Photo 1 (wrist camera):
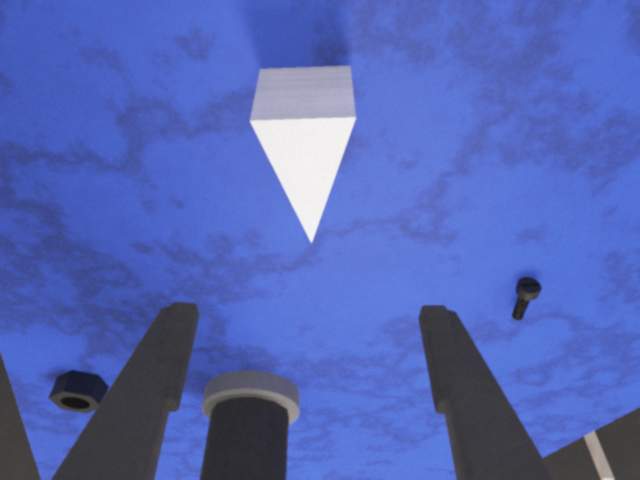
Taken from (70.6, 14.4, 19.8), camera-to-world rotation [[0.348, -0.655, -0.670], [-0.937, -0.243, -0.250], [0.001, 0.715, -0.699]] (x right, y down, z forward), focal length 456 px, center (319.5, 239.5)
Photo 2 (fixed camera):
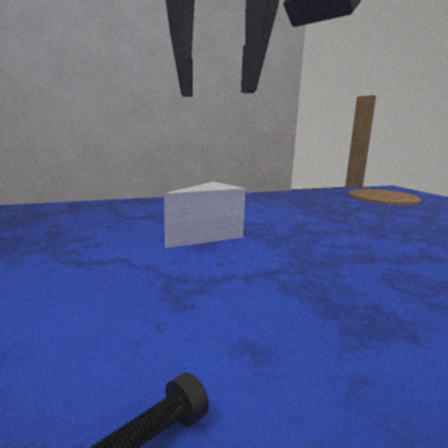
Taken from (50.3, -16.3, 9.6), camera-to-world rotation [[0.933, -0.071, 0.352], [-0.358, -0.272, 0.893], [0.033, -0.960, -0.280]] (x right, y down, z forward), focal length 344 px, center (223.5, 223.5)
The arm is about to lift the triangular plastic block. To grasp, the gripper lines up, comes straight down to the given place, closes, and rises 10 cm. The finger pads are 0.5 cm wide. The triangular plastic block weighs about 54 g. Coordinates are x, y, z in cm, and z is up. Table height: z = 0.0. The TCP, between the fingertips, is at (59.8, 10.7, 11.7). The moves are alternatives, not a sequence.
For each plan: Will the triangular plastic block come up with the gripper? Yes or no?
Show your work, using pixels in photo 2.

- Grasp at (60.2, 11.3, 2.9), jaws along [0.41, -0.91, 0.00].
Open fingertips: (189, 197) and (242, 211)
Their height above the table: 2.9 cm
Way in: clear.
The fingers overlap it by 1.5 cm from their tips.
Width at the pads: 3.1 cm
Once gripped, the pads press on it about 15° from head-on.
Weight: about 54 g
Center of mass: (208, 212), 0.7 cm horizontally from the middle of where it's gripped
The pads can hold that.
Answer: Yes

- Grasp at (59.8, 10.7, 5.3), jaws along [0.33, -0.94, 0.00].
Open fingertips: (189, 171) and (239, 182)
Their height above the table: 5.3 cm
Way in: clear.
Between the pads: nothing. They close 0.9 cm short of it.
Answer: No

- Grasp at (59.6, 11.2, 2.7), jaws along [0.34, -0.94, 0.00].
Open fingertips: (185, 199) and (233, 214)
Their height above the table: 2.7 cm
Way in: clear.
The fingers overlap it by 1.7 cm from their tips.
Width at the pads: 2.9 cm
Once gripped, the pads press on it about 15° from head-on.
Weight: about 54 g
Center of mass: (208, 212), 0.1 cm horizontally from the middle of where it's gripped
The pads can hold that.
Answer: Yes

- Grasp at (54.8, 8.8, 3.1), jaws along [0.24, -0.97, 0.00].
Open fingertips: (139, 202) and (177, 222)
Their height above the table: 3.1 cm
Way in: clear.
Between the pads: nothing. They close 0.5 cm to the side of it.
Answer: No

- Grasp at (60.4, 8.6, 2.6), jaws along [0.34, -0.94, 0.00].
Open fingertips: (201, 205) and (257, 223)
Their height above the table: 2.6 cm
Way in: a finger hits the triangular plastic block at (204, 185).
Answer: No
